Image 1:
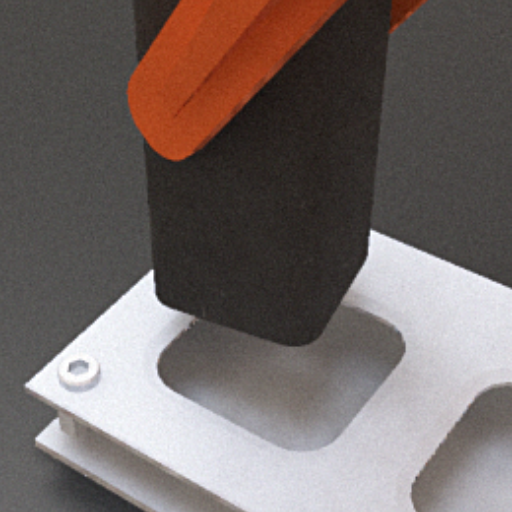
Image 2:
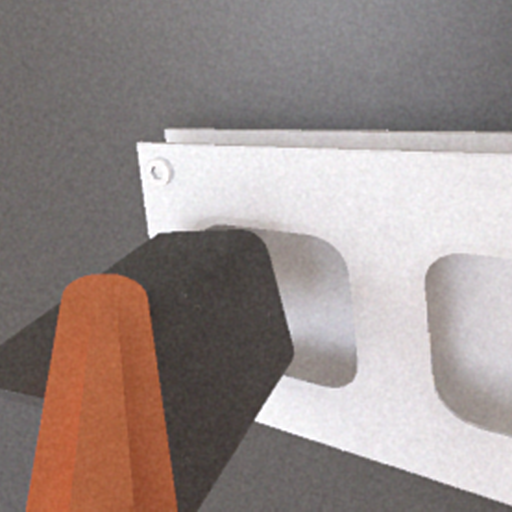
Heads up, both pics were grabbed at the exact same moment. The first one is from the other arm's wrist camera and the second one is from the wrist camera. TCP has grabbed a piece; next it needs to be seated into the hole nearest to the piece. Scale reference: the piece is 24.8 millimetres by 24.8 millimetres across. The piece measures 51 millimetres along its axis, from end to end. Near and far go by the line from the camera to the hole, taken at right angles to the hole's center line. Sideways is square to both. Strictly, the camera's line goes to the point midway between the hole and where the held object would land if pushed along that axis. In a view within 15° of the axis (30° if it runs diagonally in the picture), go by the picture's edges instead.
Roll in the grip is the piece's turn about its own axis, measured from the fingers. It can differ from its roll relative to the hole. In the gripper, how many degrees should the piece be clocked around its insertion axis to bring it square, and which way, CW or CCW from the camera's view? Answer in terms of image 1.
19.4° CW
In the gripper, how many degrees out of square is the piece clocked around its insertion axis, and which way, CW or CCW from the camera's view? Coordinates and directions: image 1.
19.4° CCW
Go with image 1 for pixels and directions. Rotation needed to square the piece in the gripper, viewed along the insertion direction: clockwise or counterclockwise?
Clockwise
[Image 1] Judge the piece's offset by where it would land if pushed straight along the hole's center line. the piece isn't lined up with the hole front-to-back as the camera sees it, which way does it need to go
forward, toward the camera
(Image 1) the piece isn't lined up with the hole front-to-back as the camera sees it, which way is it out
back, away from the camera
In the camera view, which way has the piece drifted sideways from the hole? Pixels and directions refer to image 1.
To the left
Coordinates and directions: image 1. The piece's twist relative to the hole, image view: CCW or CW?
CCW
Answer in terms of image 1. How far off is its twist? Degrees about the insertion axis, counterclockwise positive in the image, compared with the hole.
+8.9
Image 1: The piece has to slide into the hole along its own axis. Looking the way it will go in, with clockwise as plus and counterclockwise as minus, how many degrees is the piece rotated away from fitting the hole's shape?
-8.9°
